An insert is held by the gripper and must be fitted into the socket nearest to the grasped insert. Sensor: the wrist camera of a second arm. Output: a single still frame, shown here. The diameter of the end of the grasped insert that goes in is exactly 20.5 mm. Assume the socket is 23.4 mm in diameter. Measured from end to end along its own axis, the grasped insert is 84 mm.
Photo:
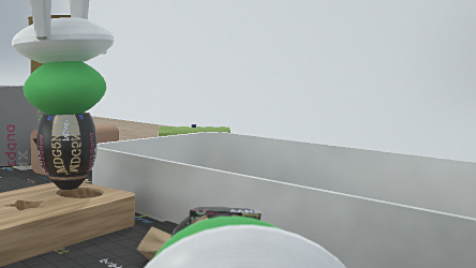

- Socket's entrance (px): [79, 192]
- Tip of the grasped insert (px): [68, 188]
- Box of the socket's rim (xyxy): [57, 187, 102, 197]
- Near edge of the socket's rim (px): [80, 197]
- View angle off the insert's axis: 80°
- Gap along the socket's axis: 2 mm
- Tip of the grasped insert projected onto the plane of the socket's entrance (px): [68, 191]

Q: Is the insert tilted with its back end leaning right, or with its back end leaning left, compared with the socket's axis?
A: Left

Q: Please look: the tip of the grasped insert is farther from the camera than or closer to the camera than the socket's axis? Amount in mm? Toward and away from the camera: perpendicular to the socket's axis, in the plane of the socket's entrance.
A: Hard to tell from this view: somewhere between 0 mm and 11 mm farther. A closer look or another angle would help.

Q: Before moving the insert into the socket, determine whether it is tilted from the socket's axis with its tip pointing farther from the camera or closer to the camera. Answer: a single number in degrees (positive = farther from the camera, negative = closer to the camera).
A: -2
